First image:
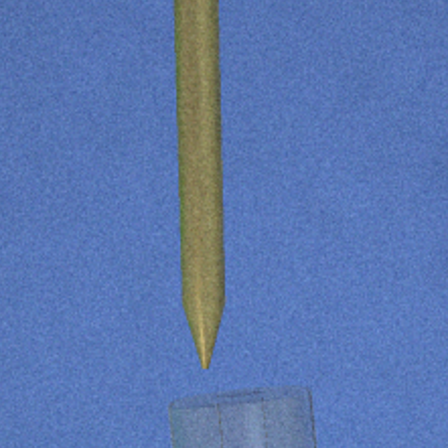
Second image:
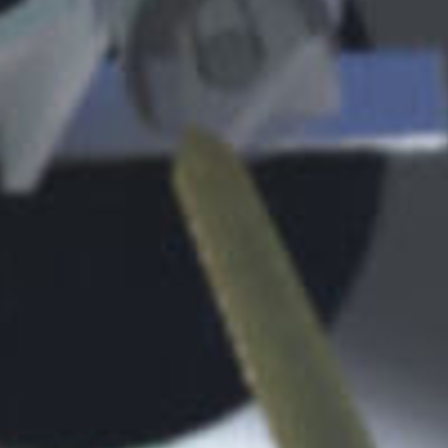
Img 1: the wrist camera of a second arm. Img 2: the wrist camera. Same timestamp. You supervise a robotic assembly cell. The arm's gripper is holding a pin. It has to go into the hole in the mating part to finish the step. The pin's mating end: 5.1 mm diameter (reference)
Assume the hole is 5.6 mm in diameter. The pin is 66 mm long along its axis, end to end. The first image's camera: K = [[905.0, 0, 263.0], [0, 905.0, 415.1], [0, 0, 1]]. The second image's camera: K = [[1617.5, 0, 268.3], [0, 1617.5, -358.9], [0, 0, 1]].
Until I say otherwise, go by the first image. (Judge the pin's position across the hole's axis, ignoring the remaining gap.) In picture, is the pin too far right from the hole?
No
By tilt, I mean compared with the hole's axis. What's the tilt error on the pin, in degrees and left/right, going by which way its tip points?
5° left
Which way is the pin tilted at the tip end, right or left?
Left
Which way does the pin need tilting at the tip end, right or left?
Right
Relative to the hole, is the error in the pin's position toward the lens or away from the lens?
Toward the lens
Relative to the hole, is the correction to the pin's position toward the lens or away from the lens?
Away from the lens
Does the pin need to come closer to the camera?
No.
